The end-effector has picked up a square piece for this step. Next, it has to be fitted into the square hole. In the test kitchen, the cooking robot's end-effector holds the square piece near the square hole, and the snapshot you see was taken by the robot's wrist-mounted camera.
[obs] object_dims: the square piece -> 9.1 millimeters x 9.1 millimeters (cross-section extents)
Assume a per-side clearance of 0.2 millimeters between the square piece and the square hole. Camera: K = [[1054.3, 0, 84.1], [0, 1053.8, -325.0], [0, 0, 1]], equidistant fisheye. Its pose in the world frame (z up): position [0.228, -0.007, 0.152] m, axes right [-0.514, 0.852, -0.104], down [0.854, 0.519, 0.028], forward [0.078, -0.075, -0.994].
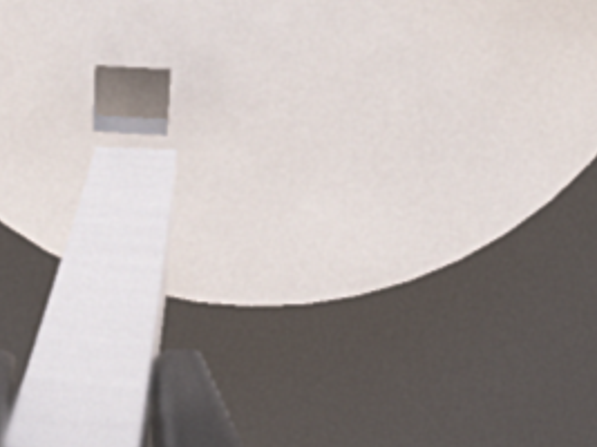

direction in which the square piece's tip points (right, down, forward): [0.13, 0.02, 0.99]
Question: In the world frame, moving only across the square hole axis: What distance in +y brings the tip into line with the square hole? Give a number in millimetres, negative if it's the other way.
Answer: -3.5
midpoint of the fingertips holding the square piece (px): (84, 382)
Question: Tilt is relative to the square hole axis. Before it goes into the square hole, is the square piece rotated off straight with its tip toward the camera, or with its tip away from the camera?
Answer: It's rotated with its tip away from the camera.
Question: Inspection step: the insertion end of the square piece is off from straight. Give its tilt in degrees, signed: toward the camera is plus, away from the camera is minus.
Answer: -3°
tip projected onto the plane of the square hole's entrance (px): (141, 132)
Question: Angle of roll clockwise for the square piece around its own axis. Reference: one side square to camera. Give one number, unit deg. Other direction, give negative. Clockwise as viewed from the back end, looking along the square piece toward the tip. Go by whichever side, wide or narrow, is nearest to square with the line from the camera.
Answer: -8
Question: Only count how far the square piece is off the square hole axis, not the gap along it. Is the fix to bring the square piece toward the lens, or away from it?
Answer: Toward the lens, 4.4 mm.
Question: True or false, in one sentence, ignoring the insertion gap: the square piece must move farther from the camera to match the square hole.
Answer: False, it must not move farther from the camera.
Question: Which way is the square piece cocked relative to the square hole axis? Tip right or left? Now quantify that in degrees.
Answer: 2° right
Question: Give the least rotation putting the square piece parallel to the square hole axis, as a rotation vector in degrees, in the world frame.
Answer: [-3, 2, 0]
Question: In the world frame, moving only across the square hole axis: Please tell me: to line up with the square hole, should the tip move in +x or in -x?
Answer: -x
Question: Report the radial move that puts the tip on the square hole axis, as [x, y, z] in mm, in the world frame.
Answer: [-3.2, -3.5, 0.0]
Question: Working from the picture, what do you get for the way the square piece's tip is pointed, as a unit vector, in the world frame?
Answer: [0.03, 0.05, -1.00]
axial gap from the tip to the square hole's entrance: 13.5 mm
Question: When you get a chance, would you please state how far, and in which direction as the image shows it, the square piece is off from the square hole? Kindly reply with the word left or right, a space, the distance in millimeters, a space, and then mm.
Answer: right 1.9 mm
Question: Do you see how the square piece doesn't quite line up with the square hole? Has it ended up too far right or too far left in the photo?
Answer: It's ended up too far right.
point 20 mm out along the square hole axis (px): (119, 175)
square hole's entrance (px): (131, 100)
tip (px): (135, 183)
